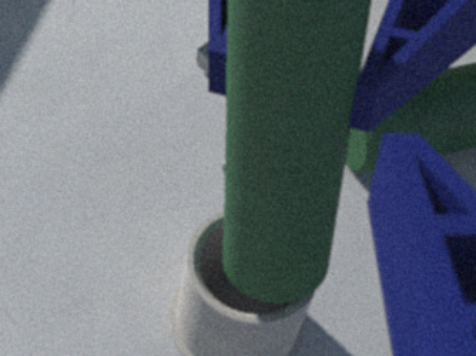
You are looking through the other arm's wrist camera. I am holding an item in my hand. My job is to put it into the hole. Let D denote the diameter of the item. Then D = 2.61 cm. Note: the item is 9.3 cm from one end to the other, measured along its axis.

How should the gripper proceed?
Tilt the item's top 8° to the right and 5° toward the viewer, pivoting on its tip. Move the item 0.0052 m to the left. Then slide it straight in.
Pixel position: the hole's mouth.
(253, 262)
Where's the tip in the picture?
(275, 263)
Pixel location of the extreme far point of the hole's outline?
(267, 219)
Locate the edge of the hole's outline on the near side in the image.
(238, 308)
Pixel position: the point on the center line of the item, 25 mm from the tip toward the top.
(281, 198)
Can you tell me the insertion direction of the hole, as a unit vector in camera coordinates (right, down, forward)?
[-0.05, 0.53, 0.85]
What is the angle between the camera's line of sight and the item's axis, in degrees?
37
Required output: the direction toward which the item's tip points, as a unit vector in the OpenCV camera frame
[0.05, 0.62, 0.78]
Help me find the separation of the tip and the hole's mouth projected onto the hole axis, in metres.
0.0039
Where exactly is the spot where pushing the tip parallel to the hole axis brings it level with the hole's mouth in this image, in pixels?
(272, 270)
